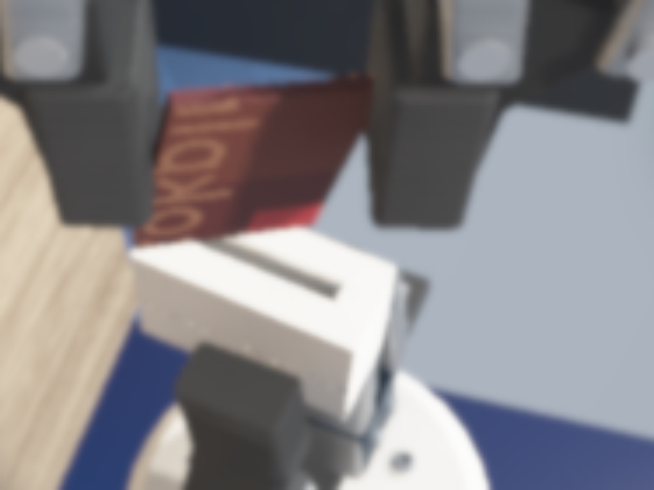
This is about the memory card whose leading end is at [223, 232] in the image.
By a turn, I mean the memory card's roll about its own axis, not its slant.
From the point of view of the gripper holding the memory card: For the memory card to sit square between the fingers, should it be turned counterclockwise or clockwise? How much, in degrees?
15.1 deg clockwise
